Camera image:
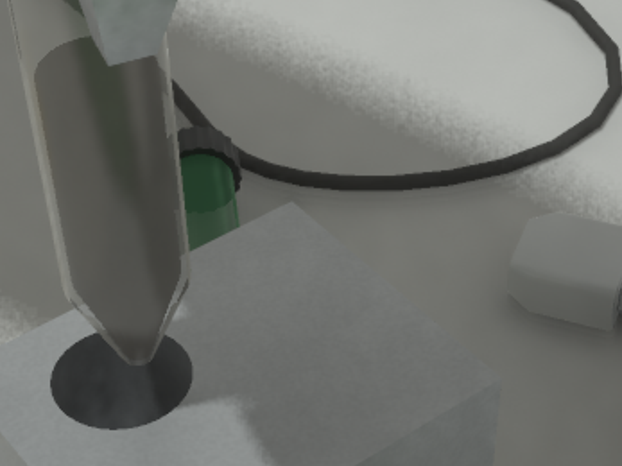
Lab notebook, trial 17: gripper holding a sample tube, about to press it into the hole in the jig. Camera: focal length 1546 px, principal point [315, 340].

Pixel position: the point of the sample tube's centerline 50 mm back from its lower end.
[96, 73]
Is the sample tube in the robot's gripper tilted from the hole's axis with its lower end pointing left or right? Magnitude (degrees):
0°
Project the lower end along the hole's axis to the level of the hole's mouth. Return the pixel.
[140, 371]
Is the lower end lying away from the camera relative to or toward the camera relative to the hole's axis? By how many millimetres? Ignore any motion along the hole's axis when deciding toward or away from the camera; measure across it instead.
away, 0.6 mm
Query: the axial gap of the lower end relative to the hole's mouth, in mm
3.4 mm
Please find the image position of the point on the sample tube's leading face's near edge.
[140, 365]
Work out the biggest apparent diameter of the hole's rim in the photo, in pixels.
143 px
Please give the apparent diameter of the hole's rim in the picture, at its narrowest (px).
101 px
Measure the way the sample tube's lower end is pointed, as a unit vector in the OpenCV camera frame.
[0.02, 0.69, 0.73]
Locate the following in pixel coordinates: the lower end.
[138, 354]
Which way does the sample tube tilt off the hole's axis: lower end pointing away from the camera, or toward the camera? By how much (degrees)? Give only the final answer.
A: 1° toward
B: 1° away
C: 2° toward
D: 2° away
D
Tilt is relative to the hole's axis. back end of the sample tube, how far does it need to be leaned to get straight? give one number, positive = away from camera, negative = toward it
+2°
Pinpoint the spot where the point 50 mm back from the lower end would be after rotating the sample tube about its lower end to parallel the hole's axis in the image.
[98, 64]
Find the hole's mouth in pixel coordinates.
[121, 376]
